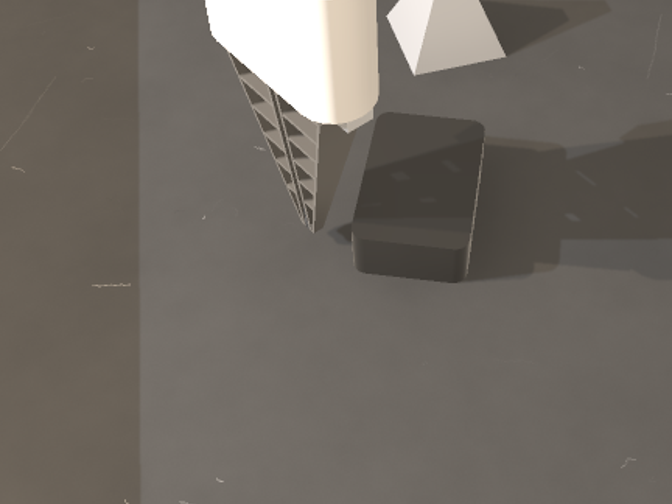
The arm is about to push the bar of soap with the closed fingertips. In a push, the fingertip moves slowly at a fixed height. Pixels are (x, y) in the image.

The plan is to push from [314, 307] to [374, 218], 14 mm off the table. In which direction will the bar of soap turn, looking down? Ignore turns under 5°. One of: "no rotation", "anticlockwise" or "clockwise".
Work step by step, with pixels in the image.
In the image, it goes mostly up.
The center of mass is at [420, 194].
The push's line passes left of the center of mass.
Pushing up, left of the center of mass, turns it clockwise.
Answer: clockwise
